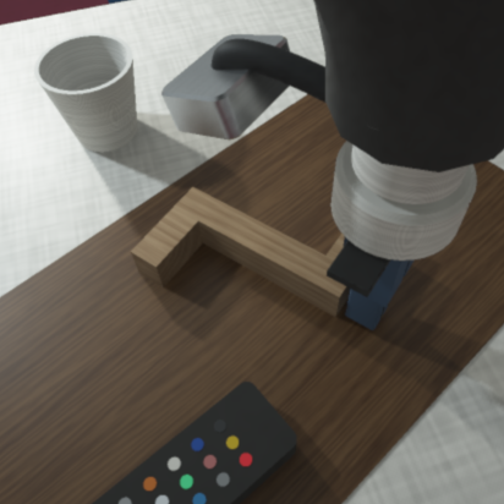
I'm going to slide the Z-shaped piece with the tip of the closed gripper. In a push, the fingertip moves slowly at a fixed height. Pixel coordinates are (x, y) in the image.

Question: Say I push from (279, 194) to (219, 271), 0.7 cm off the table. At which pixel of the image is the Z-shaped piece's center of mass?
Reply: (260, 248)

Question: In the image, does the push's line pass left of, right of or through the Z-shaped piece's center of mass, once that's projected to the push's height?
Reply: Left of it

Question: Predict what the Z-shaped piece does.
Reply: It slides, and turns counterclockwise by about 25° (seen from above).
